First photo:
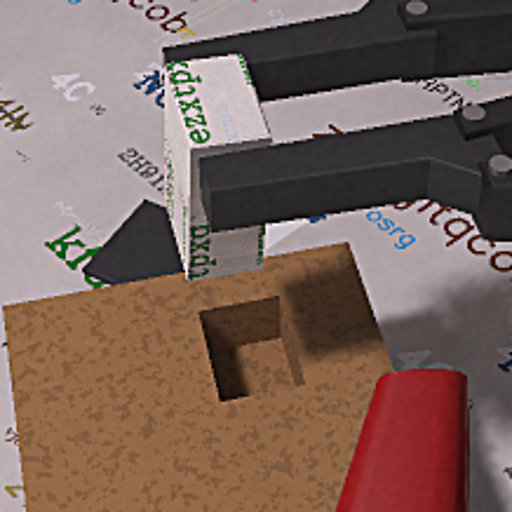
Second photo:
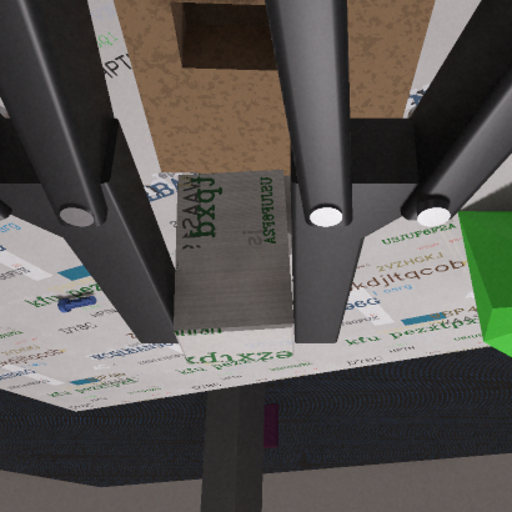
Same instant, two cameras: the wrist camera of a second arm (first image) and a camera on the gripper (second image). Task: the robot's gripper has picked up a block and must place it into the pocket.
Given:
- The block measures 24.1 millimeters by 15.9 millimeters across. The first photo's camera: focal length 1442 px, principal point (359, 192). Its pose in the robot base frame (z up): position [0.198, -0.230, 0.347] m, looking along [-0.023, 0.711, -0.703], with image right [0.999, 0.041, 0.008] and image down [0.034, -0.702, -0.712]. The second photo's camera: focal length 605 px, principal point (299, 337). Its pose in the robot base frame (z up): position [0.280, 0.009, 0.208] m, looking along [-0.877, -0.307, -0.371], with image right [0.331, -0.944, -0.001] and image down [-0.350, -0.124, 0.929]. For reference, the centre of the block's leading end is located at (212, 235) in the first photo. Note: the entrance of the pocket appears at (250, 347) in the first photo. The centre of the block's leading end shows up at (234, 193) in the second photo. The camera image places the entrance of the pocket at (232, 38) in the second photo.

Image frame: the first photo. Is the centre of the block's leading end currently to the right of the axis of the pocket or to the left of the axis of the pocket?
Left

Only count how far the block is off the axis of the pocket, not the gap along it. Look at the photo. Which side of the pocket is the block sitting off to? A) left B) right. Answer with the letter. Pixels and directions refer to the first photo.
A

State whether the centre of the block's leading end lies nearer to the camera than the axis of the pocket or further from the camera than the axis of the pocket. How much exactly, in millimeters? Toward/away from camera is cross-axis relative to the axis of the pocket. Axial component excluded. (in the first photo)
Nearer, 2.7 mm

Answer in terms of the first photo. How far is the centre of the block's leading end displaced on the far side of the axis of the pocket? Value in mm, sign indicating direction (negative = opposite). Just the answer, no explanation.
-2.7

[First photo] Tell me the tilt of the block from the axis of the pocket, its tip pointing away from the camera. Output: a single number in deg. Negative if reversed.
3

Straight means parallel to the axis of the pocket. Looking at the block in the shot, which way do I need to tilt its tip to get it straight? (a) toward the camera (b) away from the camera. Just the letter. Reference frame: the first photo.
a

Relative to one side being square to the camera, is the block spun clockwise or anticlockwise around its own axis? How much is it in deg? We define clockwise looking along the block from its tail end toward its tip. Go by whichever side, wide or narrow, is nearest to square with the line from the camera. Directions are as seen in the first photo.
Anticlockwise, 14°

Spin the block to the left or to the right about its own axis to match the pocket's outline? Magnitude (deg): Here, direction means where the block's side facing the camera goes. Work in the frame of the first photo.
Left, 2°

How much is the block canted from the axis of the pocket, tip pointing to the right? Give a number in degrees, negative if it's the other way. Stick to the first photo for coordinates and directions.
-5

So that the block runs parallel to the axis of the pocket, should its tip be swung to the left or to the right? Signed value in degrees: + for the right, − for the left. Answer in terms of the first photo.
5
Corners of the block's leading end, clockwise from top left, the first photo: (167, 202), (233, 192), (258, 269), (190, 281)
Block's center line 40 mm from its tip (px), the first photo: (217, 101)
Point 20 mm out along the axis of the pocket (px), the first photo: (246, 291)
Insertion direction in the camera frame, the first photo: [-0.01, 0.71, 0.70]
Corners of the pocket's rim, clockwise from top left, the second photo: (169, 1), (288, 5), (286, 71), (182, 67)
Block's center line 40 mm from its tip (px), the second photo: (237, 342)
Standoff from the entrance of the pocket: 42.1 mm
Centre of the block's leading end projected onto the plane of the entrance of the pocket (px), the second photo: (240, 60)
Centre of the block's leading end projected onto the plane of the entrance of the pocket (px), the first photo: (223, 358)
